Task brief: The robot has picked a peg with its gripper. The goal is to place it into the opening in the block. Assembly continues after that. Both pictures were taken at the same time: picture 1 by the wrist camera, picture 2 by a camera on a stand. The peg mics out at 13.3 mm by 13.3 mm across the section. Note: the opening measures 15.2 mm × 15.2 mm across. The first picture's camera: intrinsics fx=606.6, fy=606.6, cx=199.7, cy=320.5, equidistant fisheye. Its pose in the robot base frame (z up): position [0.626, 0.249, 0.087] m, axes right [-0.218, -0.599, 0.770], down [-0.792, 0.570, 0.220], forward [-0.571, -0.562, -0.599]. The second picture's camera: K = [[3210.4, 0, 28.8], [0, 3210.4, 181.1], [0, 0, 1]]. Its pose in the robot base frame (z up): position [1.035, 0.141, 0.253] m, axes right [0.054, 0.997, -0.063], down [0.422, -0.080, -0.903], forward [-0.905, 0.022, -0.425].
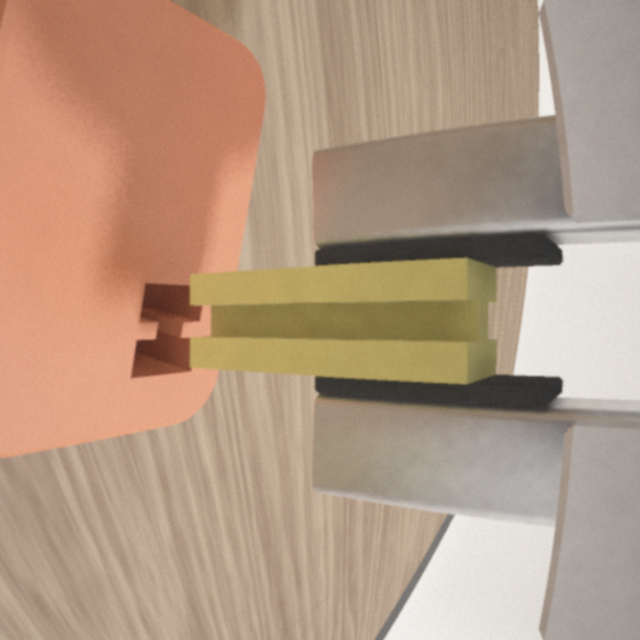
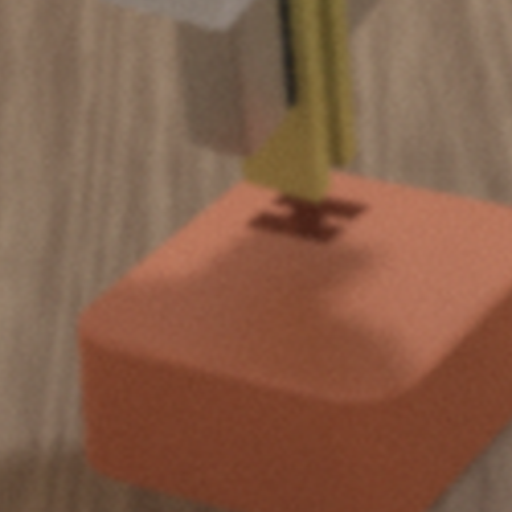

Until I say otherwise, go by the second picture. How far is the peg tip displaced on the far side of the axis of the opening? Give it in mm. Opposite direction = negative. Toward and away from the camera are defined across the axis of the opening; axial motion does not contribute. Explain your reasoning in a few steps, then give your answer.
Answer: The second picture: tip at (300, 168), opening at (307, 215)
The first picture: tip at (220, 321), opening at (169, 330)
Let g be the gap along the axis, d the offset away from the second picture's camera, and s the offset to the right in the second picture
s ≈ -0.9 mm
In the second picture it looks 7.6 mm out along the axis: 0.9 g + 0.44 d = 7.6
In the first picture it looks -3.6 mm across the axis (down is positive): 0.76 d + 0.65 s = -3.6
Solving: g = 10.4 mm, d = -4.0 mm
Answer: -4.0

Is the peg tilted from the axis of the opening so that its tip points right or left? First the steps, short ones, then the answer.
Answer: Tip at (300, 168)
10 mm back along its center line: (296, 118)
If it were straight, that would be at (298, 110)
The difference has a component of 2.8 px left
At about 6.37 px/mm, that's 2.8 / 6.37 = 0.4 mm
Its rear end leans asin(0.4 / 10) = 2° that way, so its tip points right
Answer: right

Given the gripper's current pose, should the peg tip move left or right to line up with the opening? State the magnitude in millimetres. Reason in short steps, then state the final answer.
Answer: Tip at (300, 168), opening at (307, 215)
Gap along the axis ≈ 10.4 mm
Pushed straight in, it lands at (302, 226)
Its miss has a component of 5.4 px left
Scale that way ≈ 6.23 px/mm
Offset = 5.4 / 6.23 = 0.9 mm
Answer: right, 0.9 mm

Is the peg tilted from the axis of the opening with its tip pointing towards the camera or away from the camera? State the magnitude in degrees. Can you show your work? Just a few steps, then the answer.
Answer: Tip at (300, 168)
10 mm back along its center line: (296, 118)
If it were straight, that would be at (298, 110)
The difference has a component of 5.9 px towards the camera
At about 2.6 px/mm, that's 5.9 / 2.6 = 2.3 mm
Its rear end leans asin(2.3 / 10) = 13° that way, so its tip points away from the camera
Answer: away, 13°
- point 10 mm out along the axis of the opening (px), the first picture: (218, 345)
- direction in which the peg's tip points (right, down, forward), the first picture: [-0.74, 0.00, 0.67]
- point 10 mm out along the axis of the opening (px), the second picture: (305, 159)
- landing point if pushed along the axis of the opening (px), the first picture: (169, 306)

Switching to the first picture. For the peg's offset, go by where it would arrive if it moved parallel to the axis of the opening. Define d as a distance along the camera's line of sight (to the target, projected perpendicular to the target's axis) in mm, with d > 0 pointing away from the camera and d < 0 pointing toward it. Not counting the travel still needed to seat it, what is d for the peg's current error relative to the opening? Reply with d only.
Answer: -1.9
